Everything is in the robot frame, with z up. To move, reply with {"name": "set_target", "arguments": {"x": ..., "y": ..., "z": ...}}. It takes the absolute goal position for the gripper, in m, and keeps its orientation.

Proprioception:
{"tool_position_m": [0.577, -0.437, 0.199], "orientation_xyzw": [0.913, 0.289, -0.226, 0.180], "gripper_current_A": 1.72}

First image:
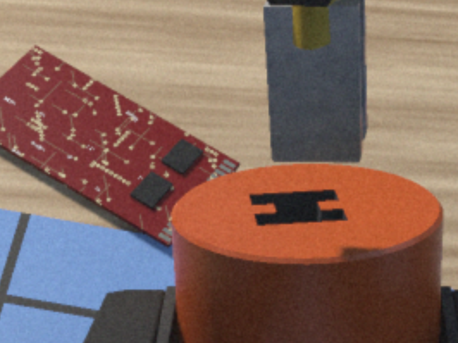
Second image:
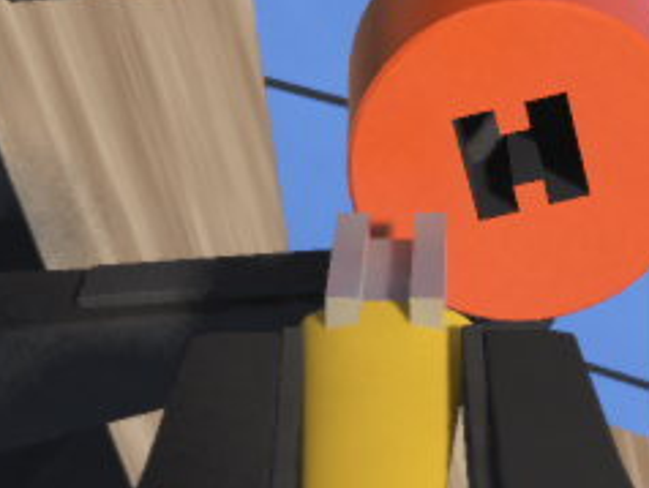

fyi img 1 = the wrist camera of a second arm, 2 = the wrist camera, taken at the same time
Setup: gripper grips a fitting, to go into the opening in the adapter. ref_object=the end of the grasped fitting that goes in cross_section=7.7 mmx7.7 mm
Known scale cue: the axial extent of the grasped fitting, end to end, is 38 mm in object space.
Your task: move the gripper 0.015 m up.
{"name": "set_target", "arguments": {"x": 0.577, "y": -0.437, "z": 0.214}}
